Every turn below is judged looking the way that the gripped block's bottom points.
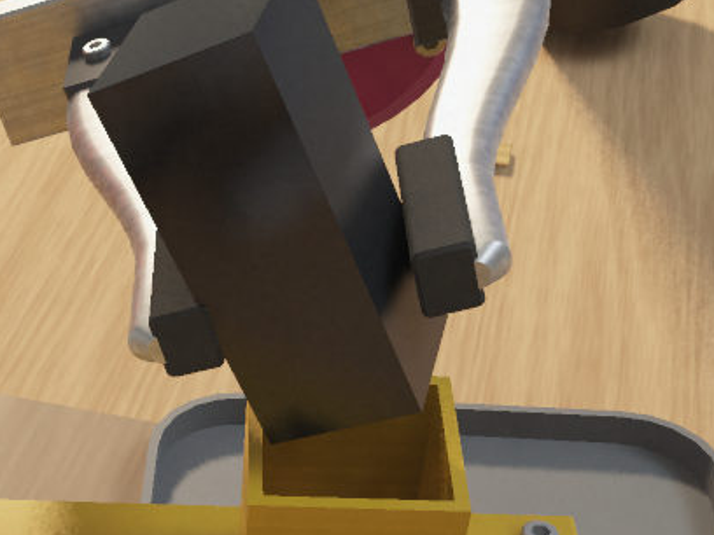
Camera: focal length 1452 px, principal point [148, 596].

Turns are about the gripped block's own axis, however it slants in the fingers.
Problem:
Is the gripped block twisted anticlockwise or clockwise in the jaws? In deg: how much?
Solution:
clockwise, 14.2°
